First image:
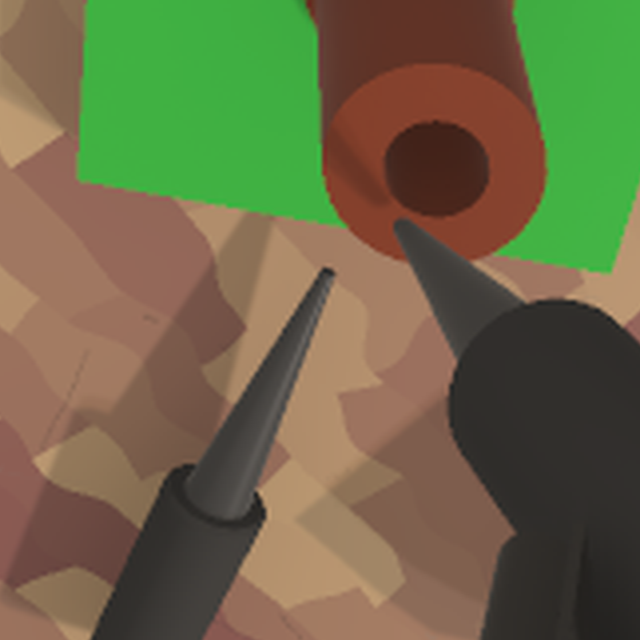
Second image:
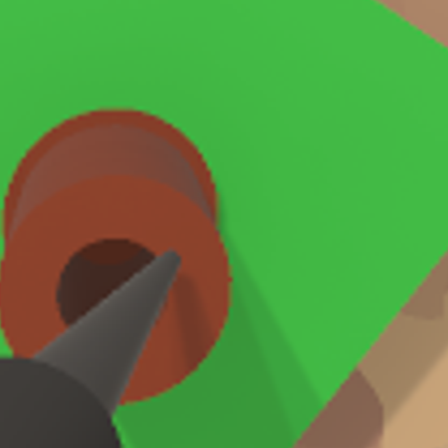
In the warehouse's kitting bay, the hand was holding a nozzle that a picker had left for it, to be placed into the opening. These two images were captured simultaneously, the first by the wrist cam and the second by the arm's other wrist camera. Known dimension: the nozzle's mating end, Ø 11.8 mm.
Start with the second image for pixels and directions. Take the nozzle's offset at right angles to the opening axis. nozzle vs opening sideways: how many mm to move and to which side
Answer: 5.9 mm, left

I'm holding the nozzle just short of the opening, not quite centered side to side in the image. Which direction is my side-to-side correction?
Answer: Leftward.

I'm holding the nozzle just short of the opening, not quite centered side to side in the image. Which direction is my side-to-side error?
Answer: Rightward.

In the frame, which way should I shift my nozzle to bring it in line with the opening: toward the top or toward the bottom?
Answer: bottom

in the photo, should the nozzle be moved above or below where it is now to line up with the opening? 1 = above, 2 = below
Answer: 2

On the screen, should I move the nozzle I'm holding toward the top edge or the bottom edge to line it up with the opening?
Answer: bottom

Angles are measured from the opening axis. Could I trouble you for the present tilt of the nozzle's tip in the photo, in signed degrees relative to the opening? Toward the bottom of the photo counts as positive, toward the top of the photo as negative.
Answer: -9°

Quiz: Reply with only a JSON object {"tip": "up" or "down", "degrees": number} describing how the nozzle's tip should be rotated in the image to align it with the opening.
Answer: {"tip": "down", "degrees": 9}

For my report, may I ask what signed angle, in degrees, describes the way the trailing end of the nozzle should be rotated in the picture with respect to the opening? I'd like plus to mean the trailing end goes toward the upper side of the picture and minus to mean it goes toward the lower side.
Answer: +9°

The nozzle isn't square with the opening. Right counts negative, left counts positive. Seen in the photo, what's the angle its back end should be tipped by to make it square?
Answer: -15°

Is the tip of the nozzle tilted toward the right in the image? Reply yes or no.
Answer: yes
